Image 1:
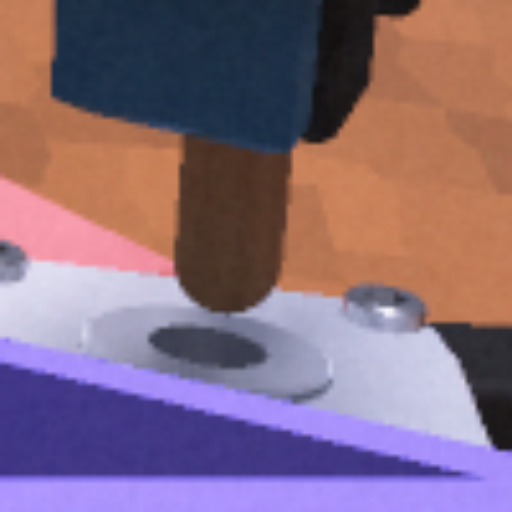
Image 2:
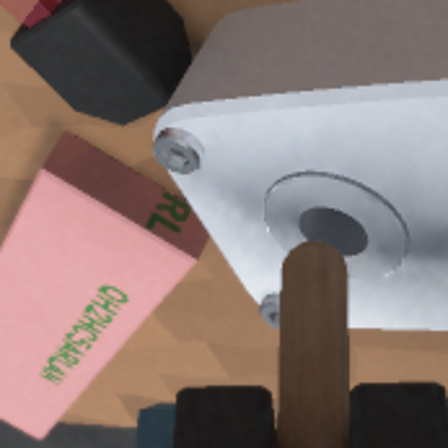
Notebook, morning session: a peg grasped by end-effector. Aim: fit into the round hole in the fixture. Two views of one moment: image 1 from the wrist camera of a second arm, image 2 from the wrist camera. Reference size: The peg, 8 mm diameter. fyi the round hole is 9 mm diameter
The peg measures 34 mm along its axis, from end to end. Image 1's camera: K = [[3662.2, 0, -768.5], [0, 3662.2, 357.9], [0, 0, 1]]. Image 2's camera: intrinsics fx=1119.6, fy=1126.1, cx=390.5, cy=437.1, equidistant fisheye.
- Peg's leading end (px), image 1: [224, 302]
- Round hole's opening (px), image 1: [207, 346]
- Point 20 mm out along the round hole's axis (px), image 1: [253, 95]
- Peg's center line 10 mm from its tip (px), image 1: [233, 194]
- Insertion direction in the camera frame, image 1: [-0.07, 0.93, 0.36]
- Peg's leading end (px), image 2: [314, 248]
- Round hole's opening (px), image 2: [333, 232]
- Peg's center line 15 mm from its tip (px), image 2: [314, 353]
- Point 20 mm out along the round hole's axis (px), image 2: [277, 365]
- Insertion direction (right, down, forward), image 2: [0.29, -0.84, 0.46]
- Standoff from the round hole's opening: 3.3 mm
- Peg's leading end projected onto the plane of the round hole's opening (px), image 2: [323, 228]
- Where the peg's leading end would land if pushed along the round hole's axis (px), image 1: [217, 343]
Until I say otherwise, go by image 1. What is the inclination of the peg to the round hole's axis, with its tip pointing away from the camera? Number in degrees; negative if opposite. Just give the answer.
18
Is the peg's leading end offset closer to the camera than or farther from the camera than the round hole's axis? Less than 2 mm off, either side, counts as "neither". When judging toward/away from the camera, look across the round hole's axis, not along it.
neither
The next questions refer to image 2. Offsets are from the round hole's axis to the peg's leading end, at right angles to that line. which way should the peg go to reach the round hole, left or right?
right
